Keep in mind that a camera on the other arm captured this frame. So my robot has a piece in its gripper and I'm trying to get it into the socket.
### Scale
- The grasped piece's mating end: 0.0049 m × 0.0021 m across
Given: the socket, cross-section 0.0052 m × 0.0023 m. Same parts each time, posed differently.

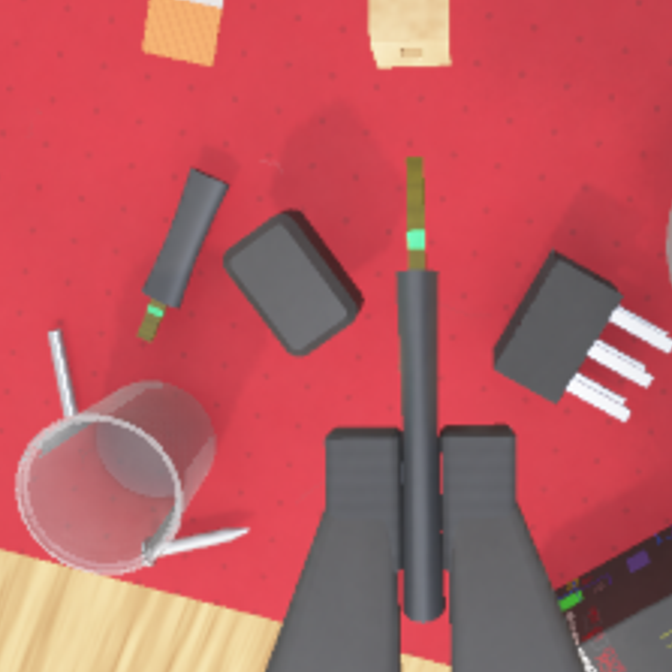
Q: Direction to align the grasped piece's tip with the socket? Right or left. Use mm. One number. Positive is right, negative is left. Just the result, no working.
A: 0
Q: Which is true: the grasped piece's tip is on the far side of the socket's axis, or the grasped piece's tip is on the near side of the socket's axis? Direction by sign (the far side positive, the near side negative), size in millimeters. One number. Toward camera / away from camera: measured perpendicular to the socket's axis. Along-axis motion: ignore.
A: +3
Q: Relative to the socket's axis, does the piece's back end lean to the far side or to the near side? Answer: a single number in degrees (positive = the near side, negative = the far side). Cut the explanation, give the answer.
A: 0.0

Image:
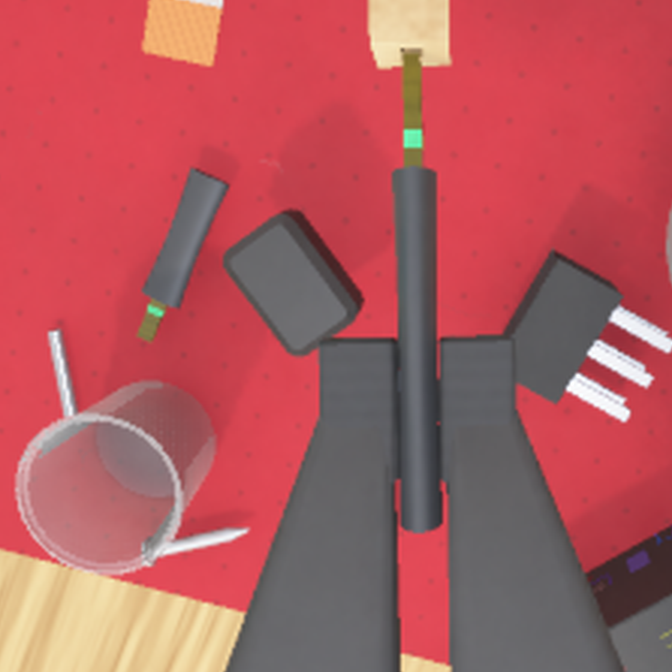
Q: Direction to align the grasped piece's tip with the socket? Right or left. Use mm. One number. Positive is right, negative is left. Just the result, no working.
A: 0
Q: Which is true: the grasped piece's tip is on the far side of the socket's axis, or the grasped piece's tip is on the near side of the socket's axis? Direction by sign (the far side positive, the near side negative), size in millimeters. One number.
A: 0
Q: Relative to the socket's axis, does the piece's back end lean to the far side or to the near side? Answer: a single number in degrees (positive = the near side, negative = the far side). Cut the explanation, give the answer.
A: 0.0

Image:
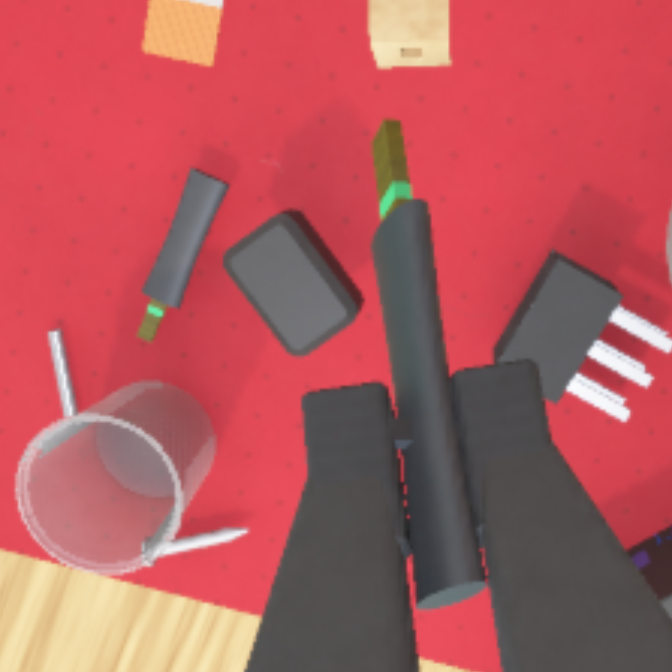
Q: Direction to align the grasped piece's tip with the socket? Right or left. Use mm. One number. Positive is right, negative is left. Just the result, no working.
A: +3
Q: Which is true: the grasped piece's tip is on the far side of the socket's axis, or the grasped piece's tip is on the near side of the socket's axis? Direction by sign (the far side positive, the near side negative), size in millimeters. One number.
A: +1
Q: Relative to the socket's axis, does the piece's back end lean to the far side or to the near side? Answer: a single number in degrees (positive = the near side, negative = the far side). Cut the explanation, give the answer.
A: +26.1

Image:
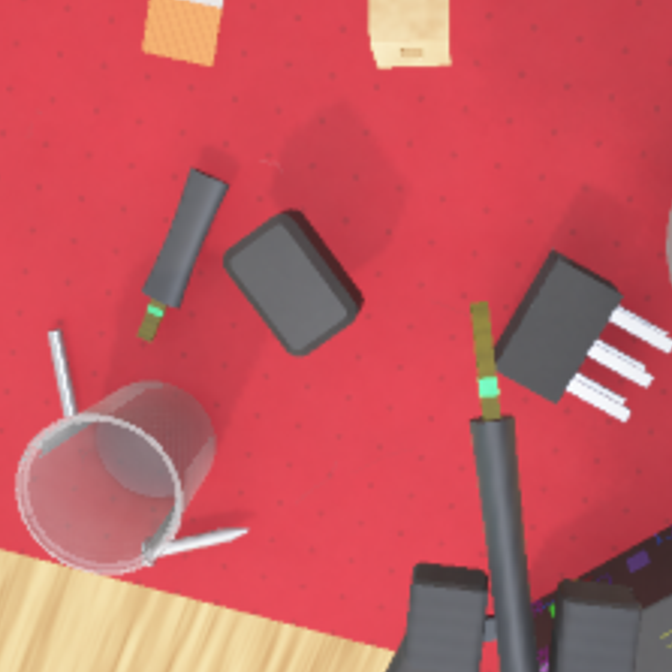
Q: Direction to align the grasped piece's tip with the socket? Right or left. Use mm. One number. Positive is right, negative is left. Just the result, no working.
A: -7
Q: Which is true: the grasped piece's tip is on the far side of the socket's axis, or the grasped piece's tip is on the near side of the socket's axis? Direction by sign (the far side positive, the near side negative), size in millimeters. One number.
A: -1
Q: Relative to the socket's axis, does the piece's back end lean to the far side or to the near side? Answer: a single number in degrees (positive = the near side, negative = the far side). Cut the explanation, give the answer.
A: +2.8

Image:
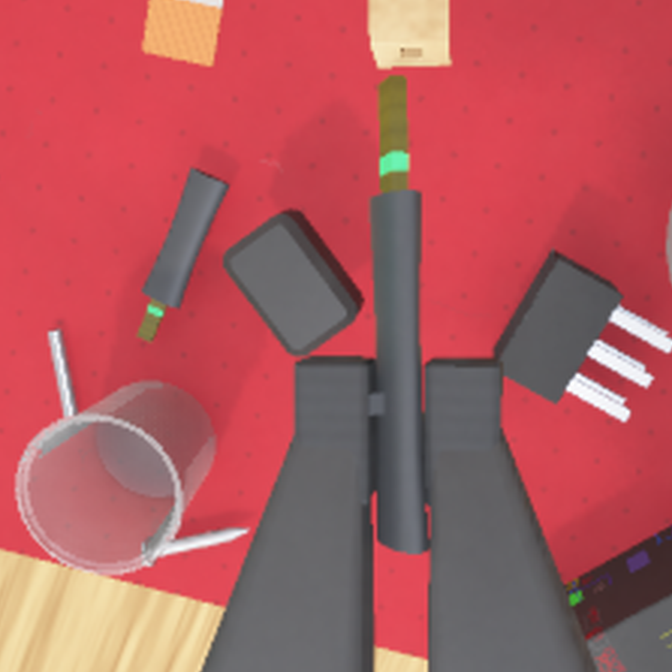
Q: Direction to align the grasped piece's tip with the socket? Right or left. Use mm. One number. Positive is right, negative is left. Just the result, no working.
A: +2
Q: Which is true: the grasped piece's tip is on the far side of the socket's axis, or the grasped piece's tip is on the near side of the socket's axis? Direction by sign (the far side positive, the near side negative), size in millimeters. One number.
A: 0
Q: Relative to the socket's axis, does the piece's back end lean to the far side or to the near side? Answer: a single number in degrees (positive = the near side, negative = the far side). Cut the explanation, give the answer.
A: 0.0

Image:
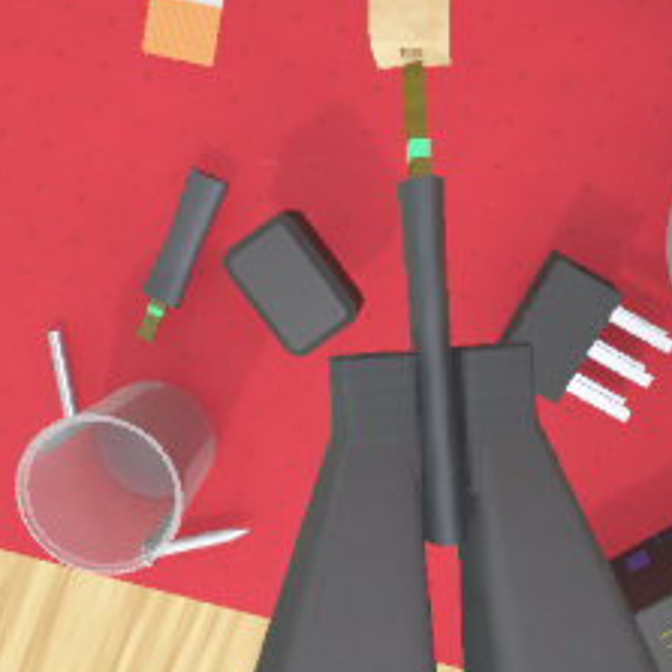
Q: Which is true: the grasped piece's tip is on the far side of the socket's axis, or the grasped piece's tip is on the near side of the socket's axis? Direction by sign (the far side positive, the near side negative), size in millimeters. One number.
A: -1
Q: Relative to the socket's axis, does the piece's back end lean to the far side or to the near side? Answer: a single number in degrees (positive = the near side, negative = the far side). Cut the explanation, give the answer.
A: +0.8

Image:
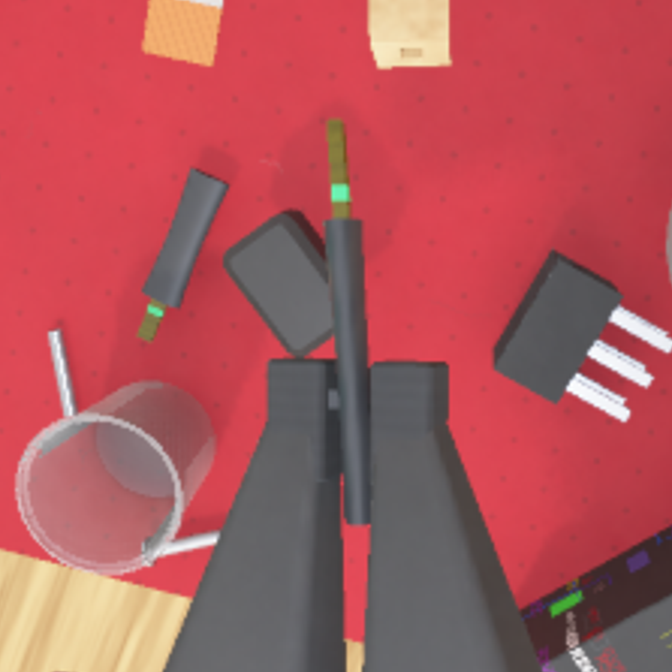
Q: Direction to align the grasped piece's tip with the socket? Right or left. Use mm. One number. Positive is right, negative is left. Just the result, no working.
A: +10
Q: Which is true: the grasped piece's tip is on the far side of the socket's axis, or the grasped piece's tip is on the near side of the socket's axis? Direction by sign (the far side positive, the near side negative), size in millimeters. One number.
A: +21
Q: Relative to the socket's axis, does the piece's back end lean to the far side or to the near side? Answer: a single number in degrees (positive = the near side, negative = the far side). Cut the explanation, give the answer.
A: -0.8

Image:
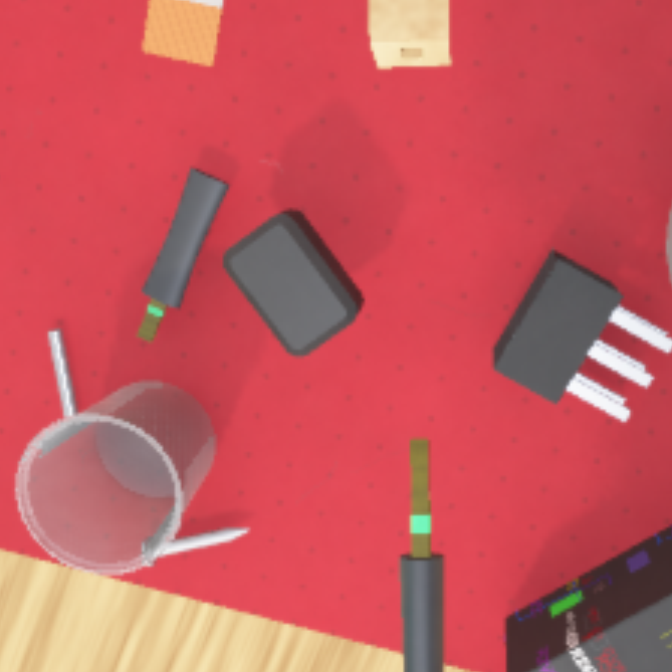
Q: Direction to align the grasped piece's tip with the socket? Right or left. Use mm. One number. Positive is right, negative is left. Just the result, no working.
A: 0
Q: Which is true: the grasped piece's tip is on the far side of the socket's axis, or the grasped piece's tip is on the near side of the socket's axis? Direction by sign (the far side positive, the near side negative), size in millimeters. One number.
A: 0
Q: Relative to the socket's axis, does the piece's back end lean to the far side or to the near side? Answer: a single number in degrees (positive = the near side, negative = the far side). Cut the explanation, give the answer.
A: +9.7
